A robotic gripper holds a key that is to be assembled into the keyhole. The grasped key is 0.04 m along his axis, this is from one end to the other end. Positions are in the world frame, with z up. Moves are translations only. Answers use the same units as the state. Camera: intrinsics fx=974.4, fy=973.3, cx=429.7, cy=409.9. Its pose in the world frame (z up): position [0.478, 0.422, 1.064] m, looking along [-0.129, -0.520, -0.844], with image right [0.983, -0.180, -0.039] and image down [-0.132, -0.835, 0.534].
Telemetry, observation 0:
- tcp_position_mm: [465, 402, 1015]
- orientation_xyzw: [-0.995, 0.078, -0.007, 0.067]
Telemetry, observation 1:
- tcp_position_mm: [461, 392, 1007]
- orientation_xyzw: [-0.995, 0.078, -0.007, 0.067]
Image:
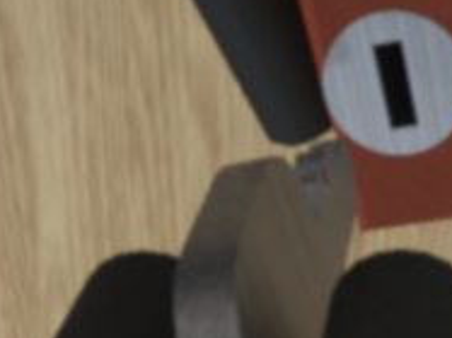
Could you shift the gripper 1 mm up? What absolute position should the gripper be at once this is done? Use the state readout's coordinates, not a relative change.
[461, 392, 1008]
